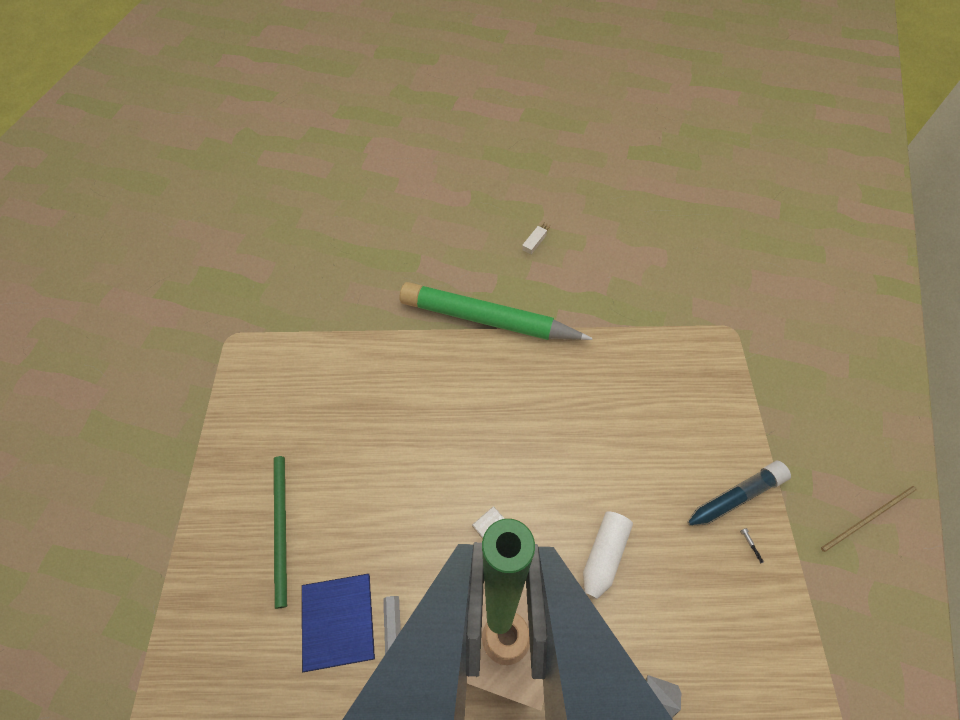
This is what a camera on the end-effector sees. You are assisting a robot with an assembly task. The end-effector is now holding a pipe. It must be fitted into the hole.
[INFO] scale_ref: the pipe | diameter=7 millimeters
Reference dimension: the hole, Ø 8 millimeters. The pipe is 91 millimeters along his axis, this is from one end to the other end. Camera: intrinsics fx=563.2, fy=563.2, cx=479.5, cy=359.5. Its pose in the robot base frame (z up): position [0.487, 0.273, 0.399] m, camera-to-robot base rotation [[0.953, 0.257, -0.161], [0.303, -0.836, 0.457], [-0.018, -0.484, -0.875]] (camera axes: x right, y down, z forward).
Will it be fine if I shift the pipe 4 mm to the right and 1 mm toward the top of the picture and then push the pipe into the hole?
Yes. It's already straight, so go ahead.
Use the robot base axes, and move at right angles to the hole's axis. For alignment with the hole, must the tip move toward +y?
Yes
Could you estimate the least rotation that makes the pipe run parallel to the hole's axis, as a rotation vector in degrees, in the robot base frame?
[1, 0, 0]
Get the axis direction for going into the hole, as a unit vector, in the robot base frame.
[0.00, 0.00, -1.00]
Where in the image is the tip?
(499, 619)
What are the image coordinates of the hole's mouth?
(507, 634)
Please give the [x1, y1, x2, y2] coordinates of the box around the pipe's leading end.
[486, 605, 512, 634]
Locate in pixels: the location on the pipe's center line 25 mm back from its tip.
(501, 608)
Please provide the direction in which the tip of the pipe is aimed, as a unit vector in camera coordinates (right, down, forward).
[0.02, 0.51, 0.86]
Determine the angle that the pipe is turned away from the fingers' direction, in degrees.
46.7
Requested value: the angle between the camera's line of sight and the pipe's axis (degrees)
5.7
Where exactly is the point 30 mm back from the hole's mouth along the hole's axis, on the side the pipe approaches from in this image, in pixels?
(509, 629)
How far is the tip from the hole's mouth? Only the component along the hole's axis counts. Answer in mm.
Can't tell exactly when looking along the axis: about 72 to 98 mm. A side view would settle it.
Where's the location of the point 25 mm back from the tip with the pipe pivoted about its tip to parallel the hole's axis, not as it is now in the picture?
(501, 610)
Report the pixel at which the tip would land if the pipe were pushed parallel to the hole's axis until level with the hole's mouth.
(497, 636)
